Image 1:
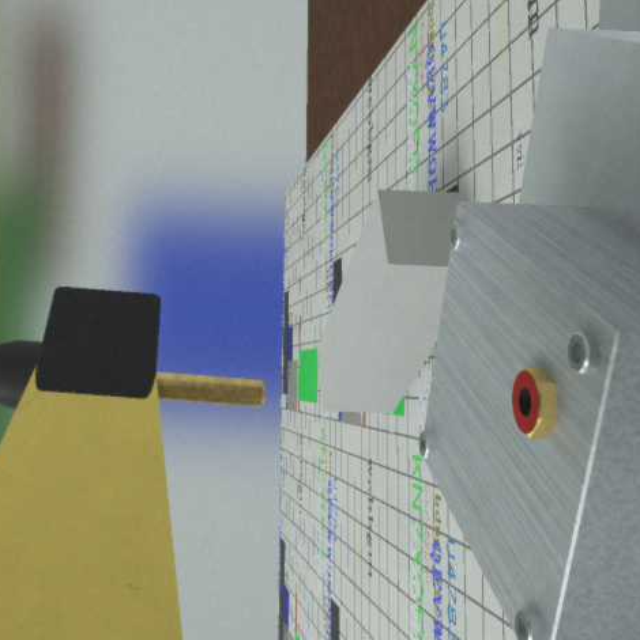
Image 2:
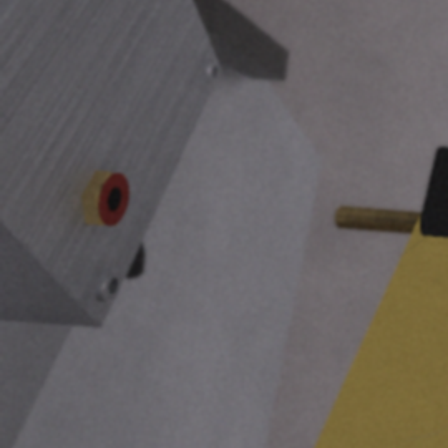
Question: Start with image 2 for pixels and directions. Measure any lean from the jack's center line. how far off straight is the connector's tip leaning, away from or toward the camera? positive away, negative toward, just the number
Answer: -2°
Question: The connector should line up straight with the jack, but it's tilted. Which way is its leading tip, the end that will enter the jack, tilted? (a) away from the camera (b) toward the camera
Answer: b
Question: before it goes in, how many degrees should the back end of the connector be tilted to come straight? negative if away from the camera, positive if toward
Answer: +2°
